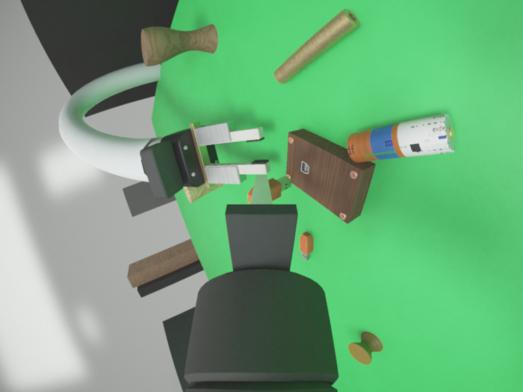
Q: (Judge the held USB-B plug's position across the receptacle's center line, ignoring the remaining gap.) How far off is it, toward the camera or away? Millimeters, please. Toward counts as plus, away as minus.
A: +3.7 mm
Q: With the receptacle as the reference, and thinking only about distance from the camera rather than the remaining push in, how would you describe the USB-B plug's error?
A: Closer to the camera than the target
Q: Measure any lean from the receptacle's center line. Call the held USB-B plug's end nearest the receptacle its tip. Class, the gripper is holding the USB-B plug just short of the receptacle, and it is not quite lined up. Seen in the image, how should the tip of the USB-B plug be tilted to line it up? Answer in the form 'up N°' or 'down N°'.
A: down 3°
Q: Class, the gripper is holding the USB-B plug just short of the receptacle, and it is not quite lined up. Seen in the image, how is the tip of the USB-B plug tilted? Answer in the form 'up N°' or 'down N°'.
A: up 3°
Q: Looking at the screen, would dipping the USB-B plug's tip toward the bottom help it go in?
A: Yes
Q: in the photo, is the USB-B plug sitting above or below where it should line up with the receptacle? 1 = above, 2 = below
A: 2
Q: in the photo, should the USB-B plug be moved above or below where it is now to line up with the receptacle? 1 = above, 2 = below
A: 1
